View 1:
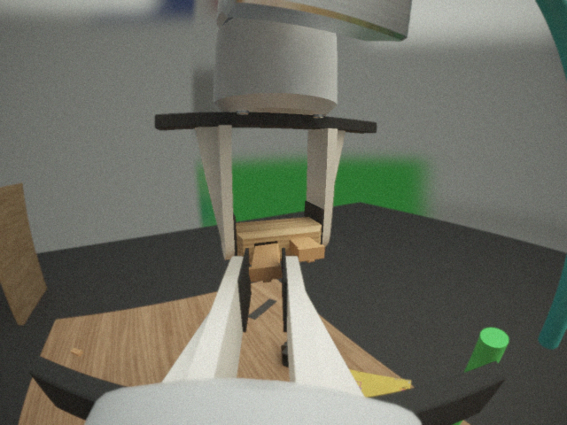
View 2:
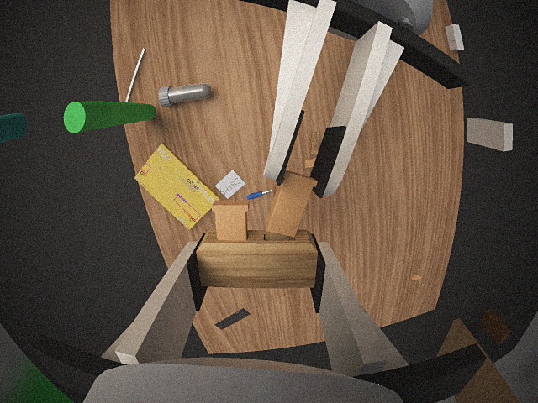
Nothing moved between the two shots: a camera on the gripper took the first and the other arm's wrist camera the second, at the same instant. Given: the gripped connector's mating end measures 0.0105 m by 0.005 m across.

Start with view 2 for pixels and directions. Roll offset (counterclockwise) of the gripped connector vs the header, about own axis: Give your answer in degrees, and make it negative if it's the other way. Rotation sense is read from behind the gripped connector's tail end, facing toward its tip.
9
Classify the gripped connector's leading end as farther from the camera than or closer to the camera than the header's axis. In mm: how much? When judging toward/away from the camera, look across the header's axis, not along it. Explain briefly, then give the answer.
View 2: tip at [279, 232], header at [279, 237]
View 1: tip at [267, 249], header at [266, 247]
Let g be the gap along the axis, d the offset away from view 2's camera, and s the offset to the right in view 2
s ≈ 0.0 mm
In view 2 it looks 1.8 mm out along the axis: 0.9 g + 0.43 d = 1.8
In view 1 it looks -0.1 mm across the axis (right is positive): -0.58 d - 0.82 s = -0.1
Solving: g = 1.9 mm, d = 0.2 mm
Final answer: farther, 0.2 mm
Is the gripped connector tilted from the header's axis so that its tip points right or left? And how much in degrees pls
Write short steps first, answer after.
Tip at [279, 232]
20 mm back along its center line: [298, 177]
If it were straight, that would be at [280, 175]
The difference has a component of 18.4 px right
At about 3.05 px/mm, that's 18.4 / 3.05 = 6.0 mm
Its tail end leans asin(6.0 / 20) = 17° that way, so its tip points left
Final answer: left, 17°
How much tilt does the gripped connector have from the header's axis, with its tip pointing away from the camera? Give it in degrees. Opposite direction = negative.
-3
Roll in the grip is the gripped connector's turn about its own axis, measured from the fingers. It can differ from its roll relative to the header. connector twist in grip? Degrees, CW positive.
-9°
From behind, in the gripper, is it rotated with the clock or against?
against
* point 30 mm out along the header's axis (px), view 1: [289, 279]
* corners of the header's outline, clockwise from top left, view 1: [253, 243], [277, 240], [277, 251], [254, 254]
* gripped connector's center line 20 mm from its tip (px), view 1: [265, 272]
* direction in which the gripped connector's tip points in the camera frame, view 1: [-0.03, -0.30, 0.95]
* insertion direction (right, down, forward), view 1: [-0.33, -0.25, 0.91]
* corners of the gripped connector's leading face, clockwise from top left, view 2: [264, 225], [291, 232], [294, 238], [266, 231]
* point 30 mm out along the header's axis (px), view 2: [280, 150]
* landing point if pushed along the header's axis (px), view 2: [279, 237]
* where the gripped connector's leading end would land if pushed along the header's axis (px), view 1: [266, 248]
